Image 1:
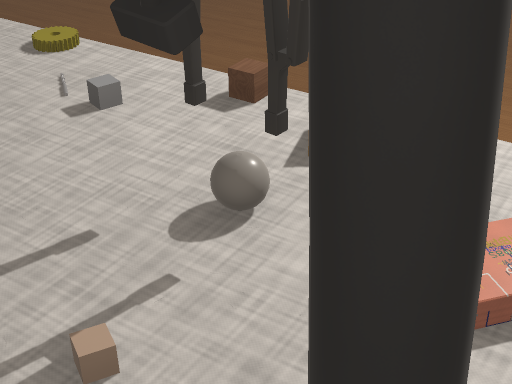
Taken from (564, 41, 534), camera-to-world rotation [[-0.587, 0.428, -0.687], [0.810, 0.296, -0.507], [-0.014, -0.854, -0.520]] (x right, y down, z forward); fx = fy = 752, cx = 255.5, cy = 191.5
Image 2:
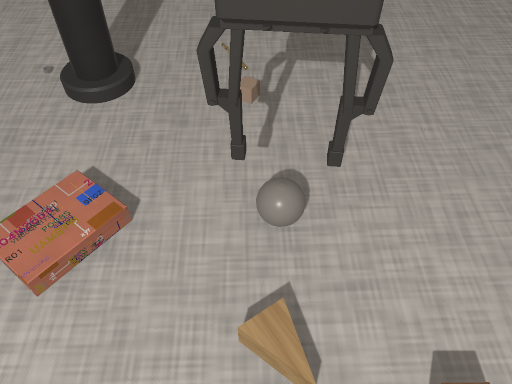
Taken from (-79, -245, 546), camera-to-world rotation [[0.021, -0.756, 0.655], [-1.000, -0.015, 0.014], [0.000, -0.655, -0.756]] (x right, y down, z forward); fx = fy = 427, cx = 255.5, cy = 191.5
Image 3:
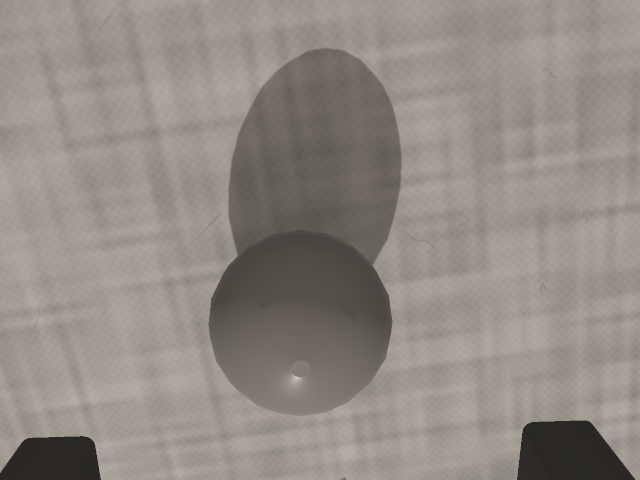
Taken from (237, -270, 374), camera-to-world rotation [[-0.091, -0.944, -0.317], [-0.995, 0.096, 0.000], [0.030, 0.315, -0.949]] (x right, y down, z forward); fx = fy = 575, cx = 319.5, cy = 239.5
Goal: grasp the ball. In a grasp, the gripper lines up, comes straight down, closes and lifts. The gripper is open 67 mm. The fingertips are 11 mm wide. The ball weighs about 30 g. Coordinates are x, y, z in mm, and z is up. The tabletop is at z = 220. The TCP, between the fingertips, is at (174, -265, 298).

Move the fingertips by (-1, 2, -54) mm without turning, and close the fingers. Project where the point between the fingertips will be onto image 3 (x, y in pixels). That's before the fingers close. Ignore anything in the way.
(302, 321)

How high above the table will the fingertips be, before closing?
24 mm

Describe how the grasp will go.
It's held firmly, and lifts cleanly.

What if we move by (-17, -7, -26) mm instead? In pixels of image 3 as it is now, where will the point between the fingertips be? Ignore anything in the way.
(347, 440)

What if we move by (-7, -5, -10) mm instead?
(339, 456)

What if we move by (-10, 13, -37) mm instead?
(255, 391)
